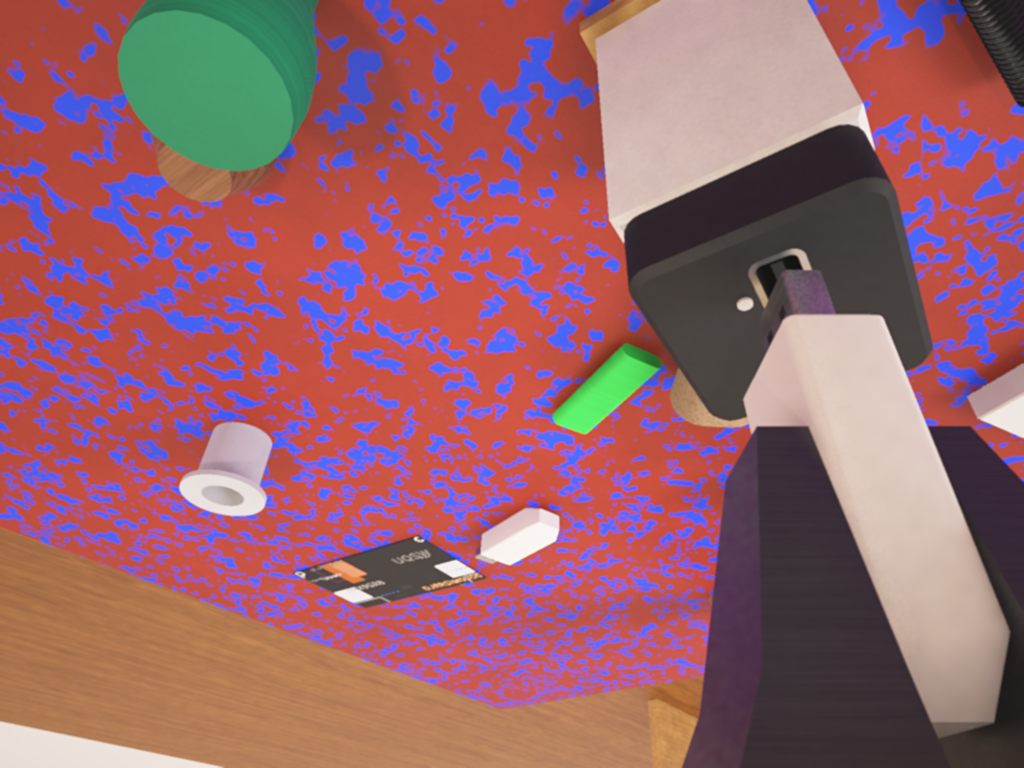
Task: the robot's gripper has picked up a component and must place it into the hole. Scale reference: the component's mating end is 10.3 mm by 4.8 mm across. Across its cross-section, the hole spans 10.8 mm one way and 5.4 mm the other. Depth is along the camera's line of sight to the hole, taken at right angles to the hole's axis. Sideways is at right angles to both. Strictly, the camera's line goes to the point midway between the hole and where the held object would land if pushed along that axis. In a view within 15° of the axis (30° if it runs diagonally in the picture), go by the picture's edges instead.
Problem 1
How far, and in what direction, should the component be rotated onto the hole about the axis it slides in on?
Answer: 33 degrees counterclockwise
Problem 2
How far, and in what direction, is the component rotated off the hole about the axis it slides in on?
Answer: 33 degrees clockwise
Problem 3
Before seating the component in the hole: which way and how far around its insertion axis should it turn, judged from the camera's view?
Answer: counterclockwise 33°
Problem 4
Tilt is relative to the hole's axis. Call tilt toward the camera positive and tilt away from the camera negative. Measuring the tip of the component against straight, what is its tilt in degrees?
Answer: +5°
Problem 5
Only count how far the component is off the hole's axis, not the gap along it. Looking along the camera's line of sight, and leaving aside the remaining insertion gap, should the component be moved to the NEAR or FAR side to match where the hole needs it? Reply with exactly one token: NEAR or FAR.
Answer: FAR
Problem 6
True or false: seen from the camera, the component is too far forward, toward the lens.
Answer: True
